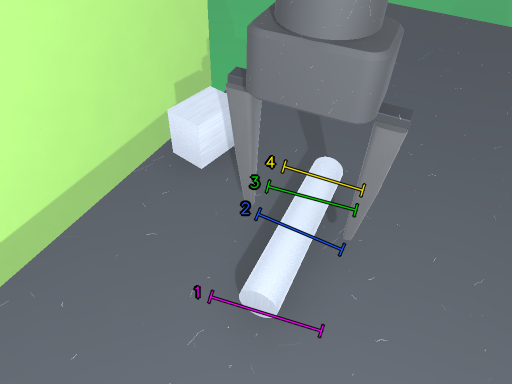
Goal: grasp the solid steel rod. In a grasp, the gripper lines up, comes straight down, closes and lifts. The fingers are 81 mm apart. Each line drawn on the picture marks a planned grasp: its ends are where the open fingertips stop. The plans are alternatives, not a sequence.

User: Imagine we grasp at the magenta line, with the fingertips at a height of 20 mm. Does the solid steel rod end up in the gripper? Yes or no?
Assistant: No

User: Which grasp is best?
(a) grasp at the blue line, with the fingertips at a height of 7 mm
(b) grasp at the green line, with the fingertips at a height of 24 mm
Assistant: (a)

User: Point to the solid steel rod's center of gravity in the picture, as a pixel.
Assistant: (298, 226)
